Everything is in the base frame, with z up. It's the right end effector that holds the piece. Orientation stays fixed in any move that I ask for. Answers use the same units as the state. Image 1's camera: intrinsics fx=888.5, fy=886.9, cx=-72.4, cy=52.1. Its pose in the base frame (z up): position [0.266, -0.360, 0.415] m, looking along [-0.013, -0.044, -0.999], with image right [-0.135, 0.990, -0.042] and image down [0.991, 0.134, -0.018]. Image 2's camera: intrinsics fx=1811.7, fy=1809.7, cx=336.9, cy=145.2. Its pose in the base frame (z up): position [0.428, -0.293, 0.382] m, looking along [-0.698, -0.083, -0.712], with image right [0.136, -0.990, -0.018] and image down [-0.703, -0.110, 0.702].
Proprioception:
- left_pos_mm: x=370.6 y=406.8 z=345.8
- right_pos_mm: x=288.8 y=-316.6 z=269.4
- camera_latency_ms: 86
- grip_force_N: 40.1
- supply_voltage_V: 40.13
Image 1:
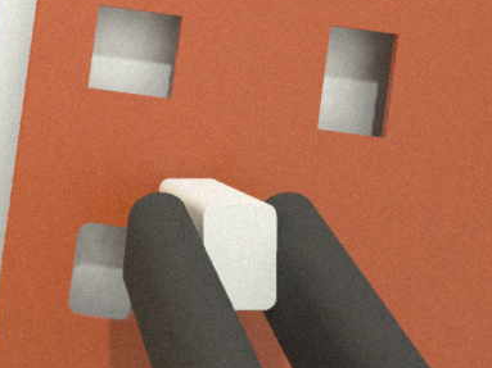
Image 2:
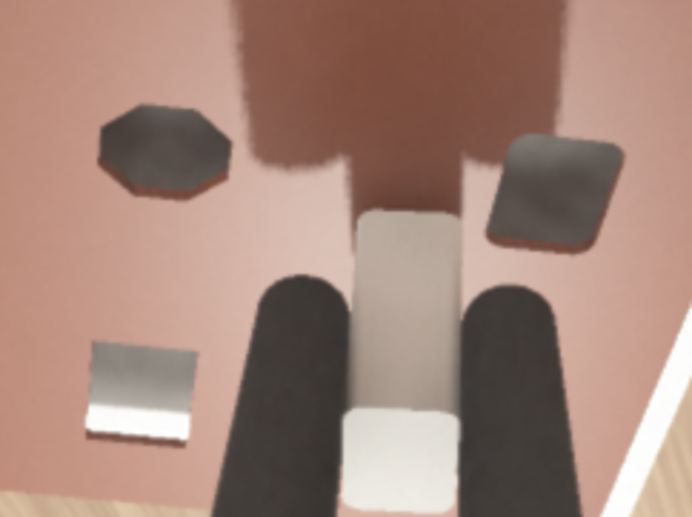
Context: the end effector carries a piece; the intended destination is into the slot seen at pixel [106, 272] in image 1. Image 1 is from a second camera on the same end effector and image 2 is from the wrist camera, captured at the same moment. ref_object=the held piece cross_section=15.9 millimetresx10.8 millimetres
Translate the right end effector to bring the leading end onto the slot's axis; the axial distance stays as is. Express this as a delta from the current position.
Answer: x=11.0 y=-13.2 z=0.0
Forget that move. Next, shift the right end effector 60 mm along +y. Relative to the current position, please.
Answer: x=0.0 y=60.0 z=0.0
